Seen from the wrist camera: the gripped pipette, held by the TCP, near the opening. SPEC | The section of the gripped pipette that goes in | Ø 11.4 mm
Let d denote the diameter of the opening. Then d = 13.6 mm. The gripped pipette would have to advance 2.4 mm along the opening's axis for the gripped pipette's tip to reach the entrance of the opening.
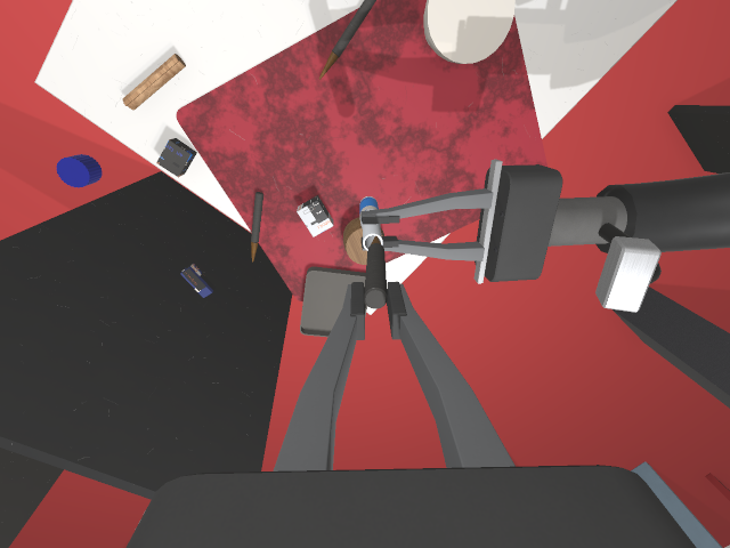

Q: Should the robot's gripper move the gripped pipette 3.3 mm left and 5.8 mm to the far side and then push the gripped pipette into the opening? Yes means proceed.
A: No. Swing the gripped pipette's rear end 2° right and 4° to the far side, pivoting on its tip. Then make that move, and slide it straight in.
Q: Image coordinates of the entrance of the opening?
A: (372, 243)
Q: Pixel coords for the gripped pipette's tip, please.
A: (376, 237)
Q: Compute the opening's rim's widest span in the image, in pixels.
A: 16
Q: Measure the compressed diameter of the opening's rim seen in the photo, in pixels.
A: 15
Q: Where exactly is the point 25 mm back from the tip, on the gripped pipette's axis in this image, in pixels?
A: (376, 246)
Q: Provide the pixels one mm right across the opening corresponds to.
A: 1.2
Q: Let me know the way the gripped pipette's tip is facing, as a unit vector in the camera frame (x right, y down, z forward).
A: [0.03, -0.37, 0.93]
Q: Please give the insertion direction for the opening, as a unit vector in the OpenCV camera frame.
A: [-0.02, -0.43, 0.90]
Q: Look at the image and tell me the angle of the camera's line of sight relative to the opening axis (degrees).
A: 20
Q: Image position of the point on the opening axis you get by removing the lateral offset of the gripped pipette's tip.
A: (373, 244)
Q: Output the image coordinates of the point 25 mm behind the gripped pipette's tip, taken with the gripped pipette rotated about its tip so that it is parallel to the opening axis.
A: (377, 248)
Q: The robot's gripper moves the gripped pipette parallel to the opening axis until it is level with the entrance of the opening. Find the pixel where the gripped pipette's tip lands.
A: (376, 236)
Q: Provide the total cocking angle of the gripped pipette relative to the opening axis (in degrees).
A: 4
